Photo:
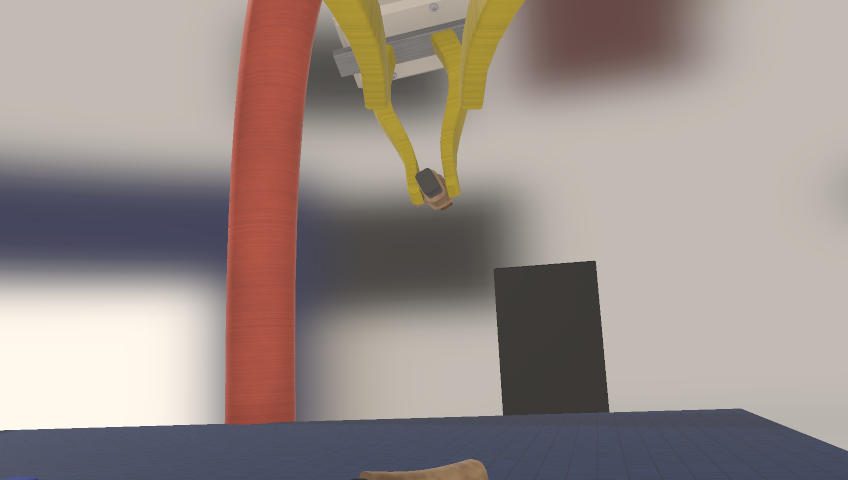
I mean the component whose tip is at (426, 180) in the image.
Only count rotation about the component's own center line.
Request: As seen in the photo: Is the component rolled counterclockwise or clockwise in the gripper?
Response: counterclockwise
